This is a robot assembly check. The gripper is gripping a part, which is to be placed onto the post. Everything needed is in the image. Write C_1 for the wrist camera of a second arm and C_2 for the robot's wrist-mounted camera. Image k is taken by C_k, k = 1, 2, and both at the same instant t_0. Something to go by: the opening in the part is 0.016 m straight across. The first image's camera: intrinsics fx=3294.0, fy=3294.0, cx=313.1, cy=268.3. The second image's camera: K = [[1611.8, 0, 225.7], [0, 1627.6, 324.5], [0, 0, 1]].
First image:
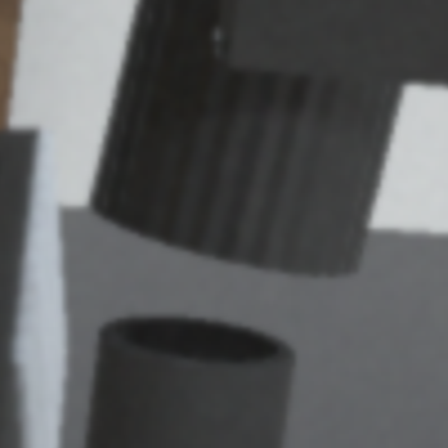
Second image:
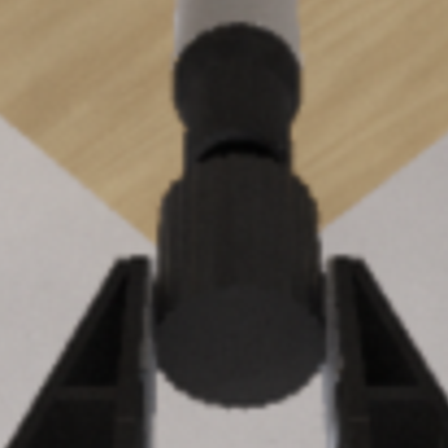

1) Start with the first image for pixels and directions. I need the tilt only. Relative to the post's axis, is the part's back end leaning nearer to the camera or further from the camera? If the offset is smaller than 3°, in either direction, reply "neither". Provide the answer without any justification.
neither
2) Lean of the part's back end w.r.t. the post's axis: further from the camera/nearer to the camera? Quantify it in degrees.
further, 2°
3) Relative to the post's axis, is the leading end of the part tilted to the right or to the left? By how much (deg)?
left, 6°
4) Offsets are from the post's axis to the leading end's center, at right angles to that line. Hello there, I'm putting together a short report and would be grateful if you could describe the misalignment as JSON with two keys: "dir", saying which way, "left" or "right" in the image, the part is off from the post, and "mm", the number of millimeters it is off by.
{"dir": "right", "mm": 0.9}
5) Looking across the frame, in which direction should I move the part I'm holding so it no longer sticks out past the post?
To the left.
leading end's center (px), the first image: (223,235)
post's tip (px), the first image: (197,339)
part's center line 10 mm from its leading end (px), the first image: (256,104)
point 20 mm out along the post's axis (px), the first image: (232,74)
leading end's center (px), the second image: (238,218)
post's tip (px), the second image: (238,177)
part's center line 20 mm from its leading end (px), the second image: (239,330)
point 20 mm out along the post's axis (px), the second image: (239,268)
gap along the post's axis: 8.0 mm
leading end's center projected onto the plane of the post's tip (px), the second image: (238,183)
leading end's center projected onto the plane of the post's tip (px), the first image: (209,340)
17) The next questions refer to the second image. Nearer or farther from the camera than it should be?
farther
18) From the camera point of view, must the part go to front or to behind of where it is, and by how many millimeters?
To front, 0.9 mm
